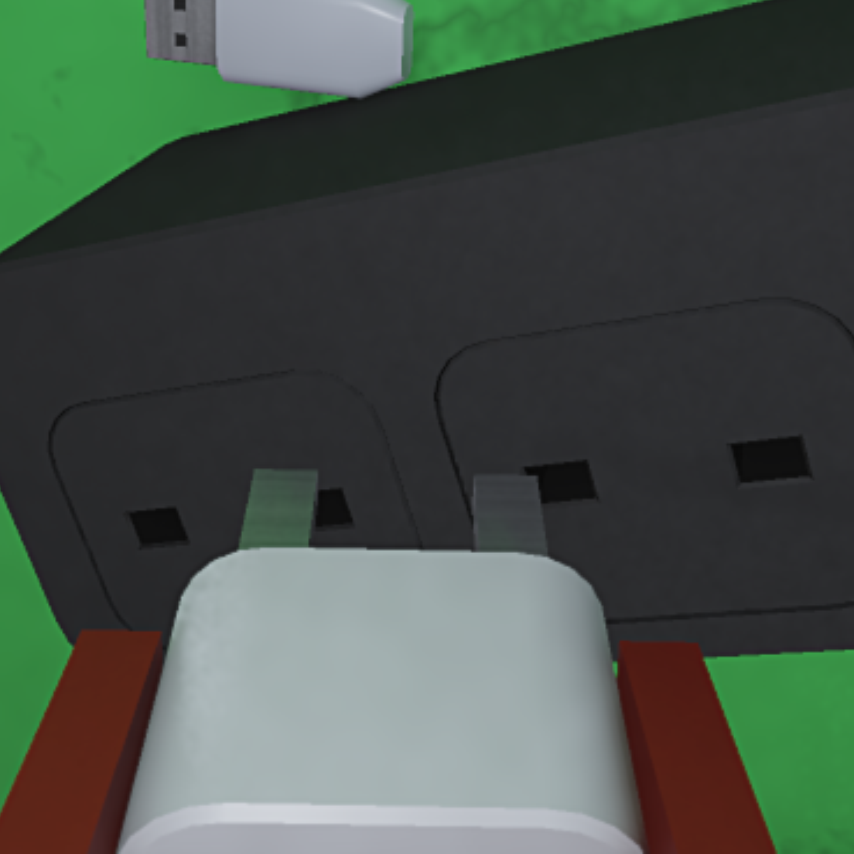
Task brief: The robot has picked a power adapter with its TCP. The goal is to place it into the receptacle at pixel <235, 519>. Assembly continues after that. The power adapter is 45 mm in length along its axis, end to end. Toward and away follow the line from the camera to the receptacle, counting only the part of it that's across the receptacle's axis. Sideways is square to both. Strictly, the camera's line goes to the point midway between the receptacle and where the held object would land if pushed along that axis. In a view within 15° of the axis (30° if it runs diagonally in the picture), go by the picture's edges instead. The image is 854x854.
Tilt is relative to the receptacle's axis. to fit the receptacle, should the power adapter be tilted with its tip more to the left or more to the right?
right
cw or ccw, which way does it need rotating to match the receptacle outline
ccw
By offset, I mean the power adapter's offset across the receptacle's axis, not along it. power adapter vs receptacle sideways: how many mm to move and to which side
13 mm, left
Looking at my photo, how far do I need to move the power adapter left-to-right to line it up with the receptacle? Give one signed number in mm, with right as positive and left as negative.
-13 mm
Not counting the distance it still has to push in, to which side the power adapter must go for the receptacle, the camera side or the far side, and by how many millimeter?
To the far side, 24 mm.
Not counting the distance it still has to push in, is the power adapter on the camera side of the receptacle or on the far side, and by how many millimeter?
On the camera side, 24 mm.
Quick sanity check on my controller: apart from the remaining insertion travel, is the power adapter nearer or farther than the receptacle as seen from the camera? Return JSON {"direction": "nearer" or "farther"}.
{"direction": "nearer"}
